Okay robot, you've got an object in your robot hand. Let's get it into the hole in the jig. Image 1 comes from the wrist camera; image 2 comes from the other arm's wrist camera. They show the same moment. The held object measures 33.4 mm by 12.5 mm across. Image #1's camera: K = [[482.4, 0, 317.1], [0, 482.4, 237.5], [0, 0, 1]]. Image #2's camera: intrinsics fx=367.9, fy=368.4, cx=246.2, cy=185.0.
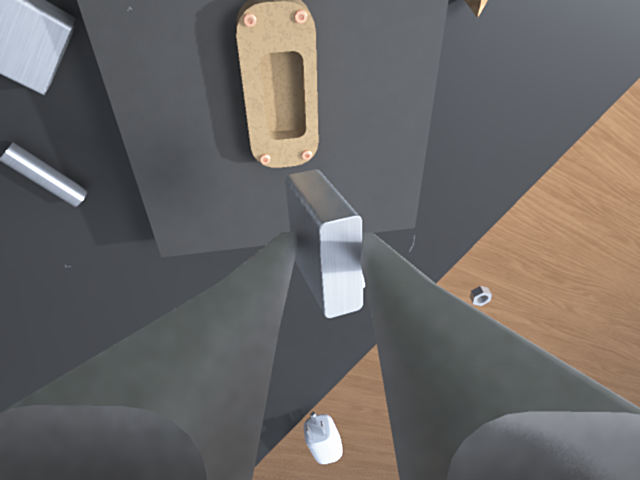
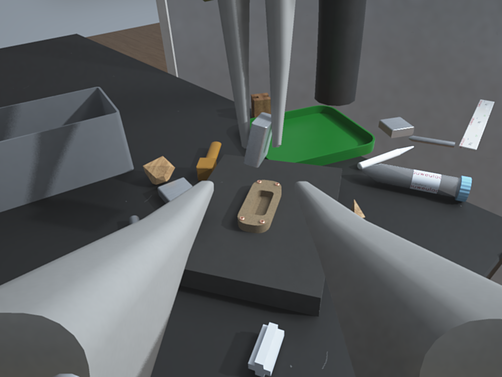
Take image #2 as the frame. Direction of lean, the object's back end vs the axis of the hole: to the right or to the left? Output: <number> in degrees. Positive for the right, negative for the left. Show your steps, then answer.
Leading end at (255, 158)
30 mm back along its center line: (263, 124)
If it were straight, that would be at (254, 124)
The difference has a component of 8.8 px to the right
At about 1.29 px/mm, that's 8.8 / 1.29 = 6.8 mm
Its back end leans asin(6.8 / 30) = 13° that way, so its leading end points to the left
So: +13
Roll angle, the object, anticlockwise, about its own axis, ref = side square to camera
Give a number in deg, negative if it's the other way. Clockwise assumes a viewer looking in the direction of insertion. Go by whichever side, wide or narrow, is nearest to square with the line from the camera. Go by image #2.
-10
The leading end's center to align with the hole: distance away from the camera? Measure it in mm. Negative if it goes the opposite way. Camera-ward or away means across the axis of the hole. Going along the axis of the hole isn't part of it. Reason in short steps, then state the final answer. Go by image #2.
Image #2: leading end at (255, 158), hole at (261, 202)
Image #1: leading end at (306, 216), hole at (284, 98)
Let g be the gap along the axis, d the offset away from image #2's camera, and s the offset to the right in image #2
s ≈ -3.9 mm
In image #2 it looks 36.1 mm out along the axis: 0.79 g + 0.62 d = 36.1
In image #1 it looks 39.4 mm out along the axis: 0.43 g - 0.89 d - 0.13 s = 39.4
Solving: g = 58.0 mm, d = -15.7 mm
So: +15.7
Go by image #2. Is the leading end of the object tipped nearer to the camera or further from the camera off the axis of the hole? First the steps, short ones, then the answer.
If it were straight, the object would be seen about 59° from end-on
It's seen about 66° from end-on
Its back end leans 66 - 59 = 7° further from the camera, so its leading end points nearer to the camera
So: Nearer
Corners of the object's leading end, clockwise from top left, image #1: (284, 175), (320, 168), (325, 252), (293, 260)
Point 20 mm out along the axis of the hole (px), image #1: (289, 121)
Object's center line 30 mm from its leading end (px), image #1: (337, 263)
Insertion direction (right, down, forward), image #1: [-0.15, -0.65, 0.74]
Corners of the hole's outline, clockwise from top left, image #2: (258, 189), (274, 192), (265, 216), (247, 213)
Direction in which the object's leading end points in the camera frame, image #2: [-0.19, 0.86, 0.48]
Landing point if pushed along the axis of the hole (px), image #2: (257, 212)
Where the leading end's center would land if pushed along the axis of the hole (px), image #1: (288, 133)
